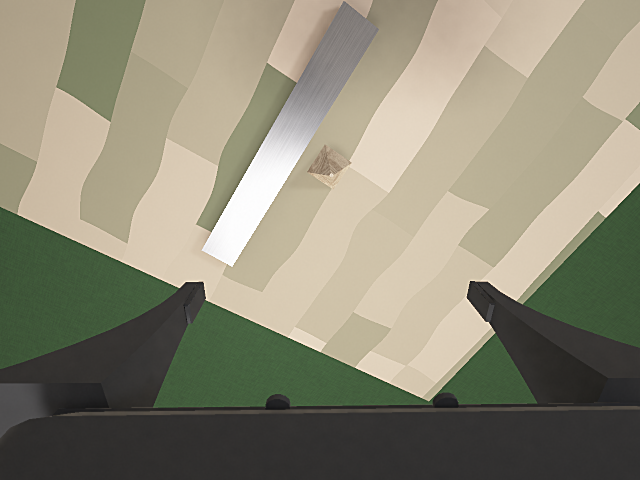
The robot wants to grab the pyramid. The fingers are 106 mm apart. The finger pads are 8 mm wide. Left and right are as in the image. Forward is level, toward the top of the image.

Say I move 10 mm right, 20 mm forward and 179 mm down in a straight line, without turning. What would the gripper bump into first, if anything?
The solid steel bar
